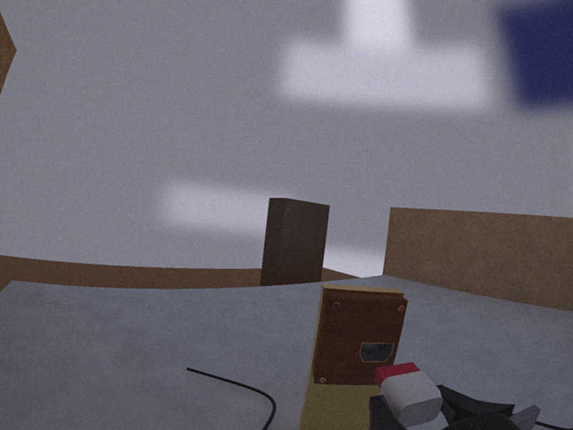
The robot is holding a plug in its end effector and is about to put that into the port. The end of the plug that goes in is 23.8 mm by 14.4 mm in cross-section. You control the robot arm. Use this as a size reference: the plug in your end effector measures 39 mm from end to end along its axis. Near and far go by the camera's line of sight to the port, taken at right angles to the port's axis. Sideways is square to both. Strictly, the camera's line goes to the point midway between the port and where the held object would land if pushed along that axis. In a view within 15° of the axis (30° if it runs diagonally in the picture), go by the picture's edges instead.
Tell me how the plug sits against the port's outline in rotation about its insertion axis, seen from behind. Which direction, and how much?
Counterclockwise, 6.6 degrees
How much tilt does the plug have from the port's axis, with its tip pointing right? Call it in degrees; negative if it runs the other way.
-1.8
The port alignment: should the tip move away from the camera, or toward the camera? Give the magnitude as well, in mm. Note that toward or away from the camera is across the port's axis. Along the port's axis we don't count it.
Away, 3.5 mm
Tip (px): (393, 374)
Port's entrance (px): (376, 352)
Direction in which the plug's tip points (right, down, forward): [-0.03, -0.02, 1.00]
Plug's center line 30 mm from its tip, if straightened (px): (410, 402)
